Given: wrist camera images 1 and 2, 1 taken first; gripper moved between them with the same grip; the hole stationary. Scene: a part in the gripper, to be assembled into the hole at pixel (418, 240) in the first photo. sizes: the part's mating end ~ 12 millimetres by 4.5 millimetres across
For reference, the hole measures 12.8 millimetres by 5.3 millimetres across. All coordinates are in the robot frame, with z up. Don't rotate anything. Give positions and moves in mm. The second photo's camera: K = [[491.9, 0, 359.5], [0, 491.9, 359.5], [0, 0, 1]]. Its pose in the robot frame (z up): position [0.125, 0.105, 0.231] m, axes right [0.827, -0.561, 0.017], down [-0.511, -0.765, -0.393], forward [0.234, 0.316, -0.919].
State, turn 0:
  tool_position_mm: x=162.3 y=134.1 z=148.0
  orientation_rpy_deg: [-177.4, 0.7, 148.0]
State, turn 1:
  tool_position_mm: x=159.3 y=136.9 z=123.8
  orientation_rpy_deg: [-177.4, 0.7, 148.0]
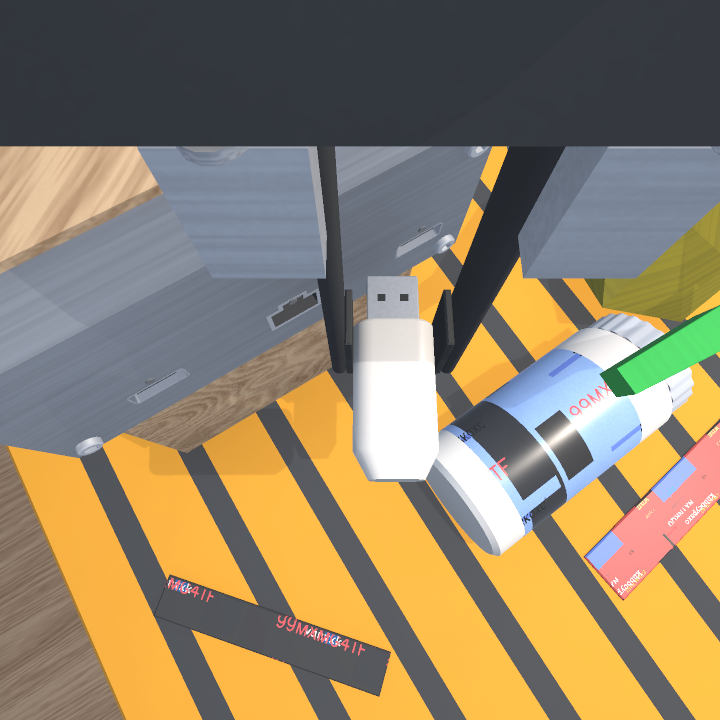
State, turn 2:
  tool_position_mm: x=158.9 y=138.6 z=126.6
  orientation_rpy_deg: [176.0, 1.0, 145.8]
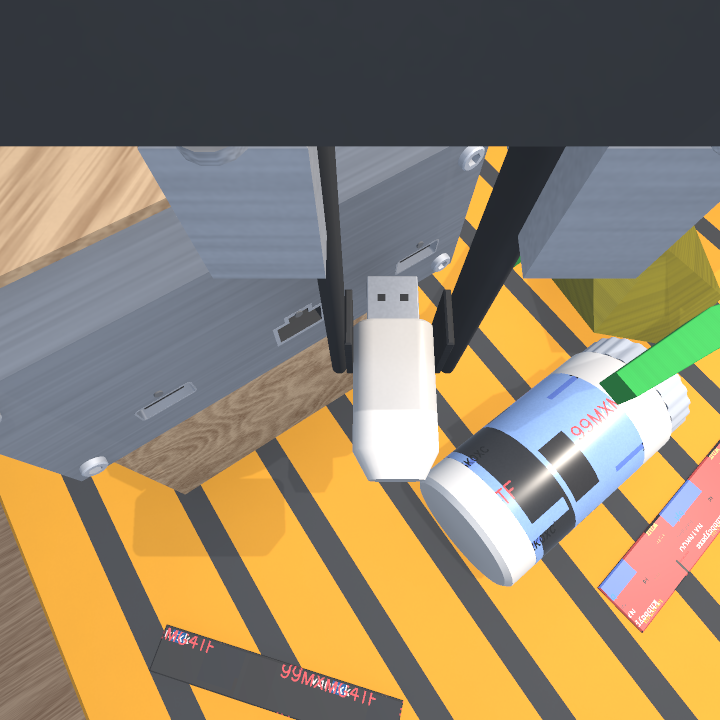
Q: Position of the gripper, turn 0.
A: x=162.3 y=134.1 z=148.0
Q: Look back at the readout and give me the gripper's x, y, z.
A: x=158.9 y=138.6 z=126.6
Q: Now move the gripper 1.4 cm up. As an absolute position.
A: x=158.9 y=138.6 z=140.6
